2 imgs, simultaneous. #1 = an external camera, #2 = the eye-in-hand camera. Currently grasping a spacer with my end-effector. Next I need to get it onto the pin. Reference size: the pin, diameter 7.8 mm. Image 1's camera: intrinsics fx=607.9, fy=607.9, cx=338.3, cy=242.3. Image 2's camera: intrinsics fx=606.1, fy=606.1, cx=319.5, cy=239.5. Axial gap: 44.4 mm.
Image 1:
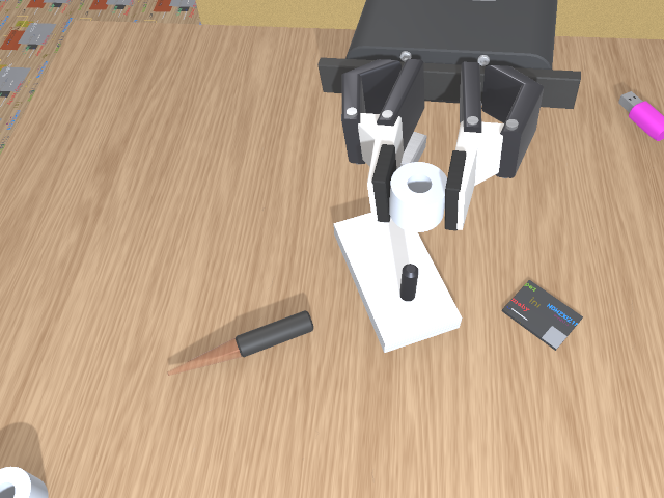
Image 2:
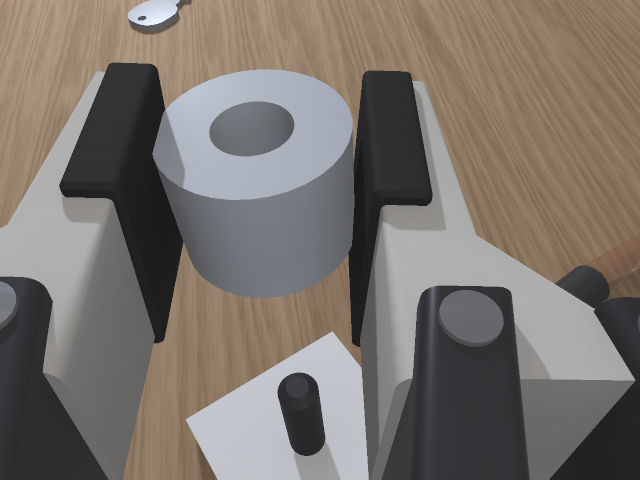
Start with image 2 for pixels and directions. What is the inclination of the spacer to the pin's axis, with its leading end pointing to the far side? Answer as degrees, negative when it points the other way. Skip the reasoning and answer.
0

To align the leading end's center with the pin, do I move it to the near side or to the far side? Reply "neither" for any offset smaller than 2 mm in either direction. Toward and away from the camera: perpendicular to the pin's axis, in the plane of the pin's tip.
neither

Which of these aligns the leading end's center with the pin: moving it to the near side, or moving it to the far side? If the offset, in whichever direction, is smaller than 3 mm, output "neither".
neither

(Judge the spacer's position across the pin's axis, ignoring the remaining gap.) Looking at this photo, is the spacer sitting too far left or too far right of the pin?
It's sitting too far right.

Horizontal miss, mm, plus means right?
1 mm
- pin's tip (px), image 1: (410, 268)
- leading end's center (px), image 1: (416, 210)
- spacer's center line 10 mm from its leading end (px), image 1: (418, 195)
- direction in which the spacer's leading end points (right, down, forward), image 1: [0.03, 0.56, 0.83]
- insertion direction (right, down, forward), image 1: [0.03, 0.57, 0.82]
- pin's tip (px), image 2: (297, 387)
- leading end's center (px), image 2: (271, 230)
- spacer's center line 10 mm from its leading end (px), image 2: (260, 174)
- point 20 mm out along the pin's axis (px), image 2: (285, 330)
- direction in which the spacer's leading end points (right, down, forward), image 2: [0.06, 0.65, 0.76]
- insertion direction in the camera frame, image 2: [0.06, 0.64, 0.76]
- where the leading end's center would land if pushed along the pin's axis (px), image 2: (300, 385)
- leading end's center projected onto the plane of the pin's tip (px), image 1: (409, 268)

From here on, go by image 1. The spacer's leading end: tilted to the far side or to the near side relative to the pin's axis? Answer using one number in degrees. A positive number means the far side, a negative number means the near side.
0
